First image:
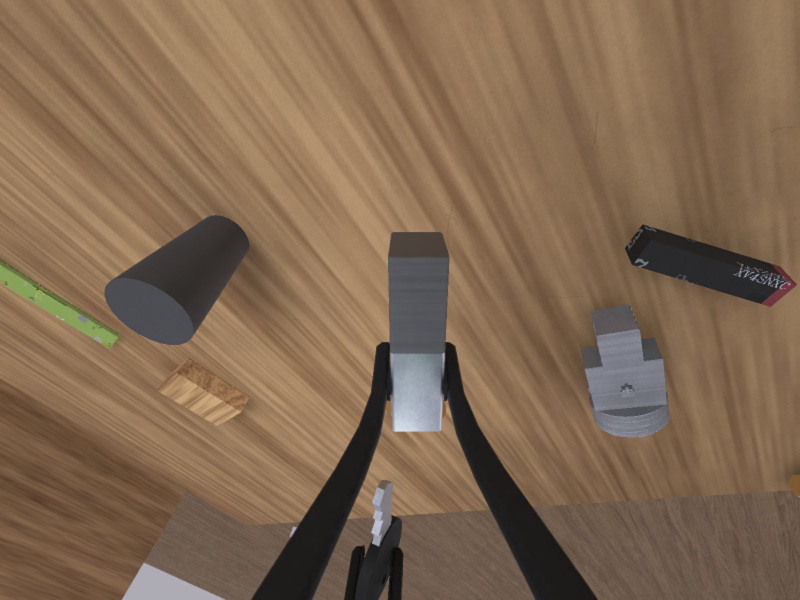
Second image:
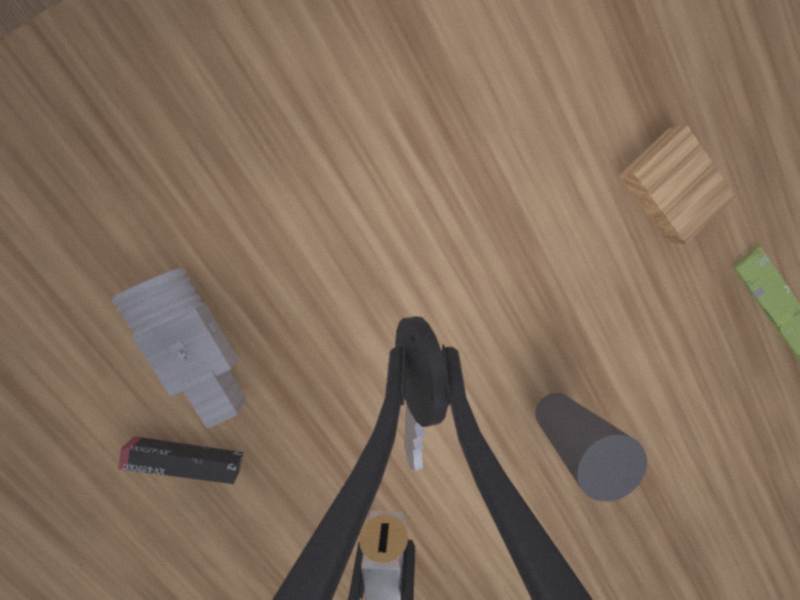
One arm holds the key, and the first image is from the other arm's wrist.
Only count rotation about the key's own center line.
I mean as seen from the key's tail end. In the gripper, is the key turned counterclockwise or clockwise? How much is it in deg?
21° counterclockwise
